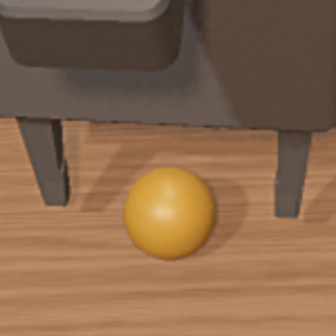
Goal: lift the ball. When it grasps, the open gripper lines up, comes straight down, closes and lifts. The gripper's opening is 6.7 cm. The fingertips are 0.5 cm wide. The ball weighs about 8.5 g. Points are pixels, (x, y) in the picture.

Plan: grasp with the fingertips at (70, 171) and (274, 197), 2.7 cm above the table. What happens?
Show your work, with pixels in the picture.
Way in: clear.
The fingers overlap it by 0.3 cm from their tips.
They meet a corner or a slope.
That's too steep for friction to hold.
Answer: It slips out of the fingers as they lift.
